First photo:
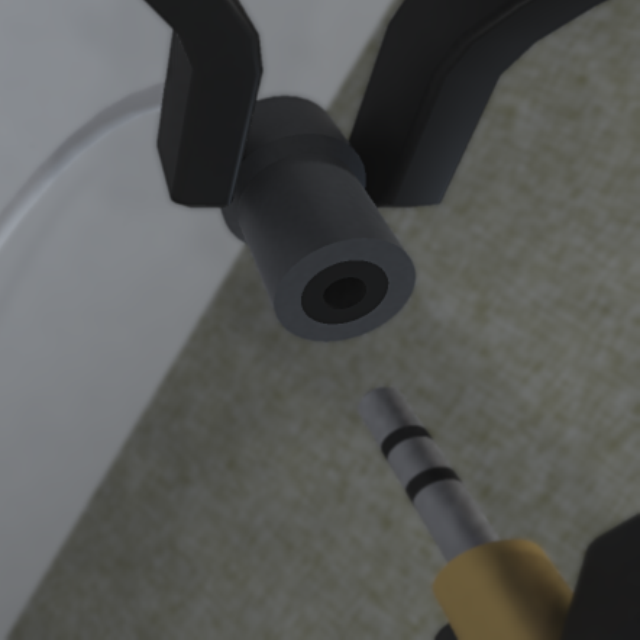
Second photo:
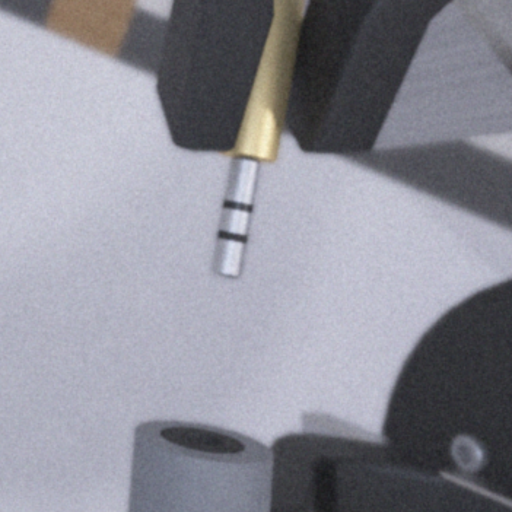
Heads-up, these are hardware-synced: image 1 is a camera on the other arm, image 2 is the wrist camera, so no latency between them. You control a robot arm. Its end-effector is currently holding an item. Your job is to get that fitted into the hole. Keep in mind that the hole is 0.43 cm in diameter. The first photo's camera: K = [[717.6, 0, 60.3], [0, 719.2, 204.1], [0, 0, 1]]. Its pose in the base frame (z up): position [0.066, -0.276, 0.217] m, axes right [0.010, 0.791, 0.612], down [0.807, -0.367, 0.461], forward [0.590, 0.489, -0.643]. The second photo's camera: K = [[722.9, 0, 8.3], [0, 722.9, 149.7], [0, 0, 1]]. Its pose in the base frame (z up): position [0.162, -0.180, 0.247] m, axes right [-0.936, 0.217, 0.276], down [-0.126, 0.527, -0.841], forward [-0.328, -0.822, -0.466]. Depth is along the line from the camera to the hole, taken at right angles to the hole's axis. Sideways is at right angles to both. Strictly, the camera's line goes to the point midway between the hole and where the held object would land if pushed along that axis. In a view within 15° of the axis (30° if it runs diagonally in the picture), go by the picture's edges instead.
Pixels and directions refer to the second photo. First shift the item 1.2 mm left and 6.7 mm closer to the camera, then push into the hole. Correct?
Not yet. Tilt the item's rear end 6° left, pivoting on its tip. Then make that move, and push it straight in.
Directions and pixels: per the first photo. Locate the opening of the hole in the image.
(344, 293)
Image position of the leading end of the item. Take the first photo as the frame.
(377, 398)
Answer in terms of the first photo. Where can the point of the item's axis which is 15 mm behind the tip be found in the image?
(498, 590)
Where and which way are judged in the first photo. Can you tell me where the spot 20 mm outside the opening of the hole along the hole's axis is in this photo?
(439, 473)
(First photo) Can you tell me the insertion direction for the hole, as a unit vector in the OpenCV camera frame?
[-0.05, -0.59, 0.81]
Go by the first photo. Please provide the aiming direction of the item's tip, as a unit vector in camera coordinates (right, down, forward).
[-0.10, -0.52, 0.85]
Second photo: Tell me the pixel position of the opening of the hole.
(201, 439)
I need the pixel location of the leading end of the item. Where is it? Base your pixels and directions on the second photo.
(225, 277)
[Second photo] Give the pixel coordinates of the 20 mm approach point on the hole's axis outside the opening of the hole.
(216, 246)
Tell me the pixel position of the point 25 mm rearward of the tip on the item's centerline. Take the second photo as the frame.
(262, 65)
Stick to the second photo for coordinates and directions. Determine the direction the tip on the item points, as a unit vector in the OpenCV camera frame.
[-0.20, 0.98, -0.07]
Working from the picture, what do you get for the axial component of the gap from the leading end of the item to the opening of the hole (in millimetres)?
16.6 mm
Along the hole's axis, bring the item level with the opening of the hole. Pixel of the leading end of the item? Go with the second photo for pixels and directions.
(214, 426)
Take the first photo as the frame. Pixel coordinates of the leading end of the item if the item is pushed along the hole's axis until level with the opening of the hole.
(307, 257)
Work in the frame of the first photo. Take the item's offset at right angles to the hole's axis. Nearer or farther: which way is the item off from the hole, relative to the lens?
Nearer
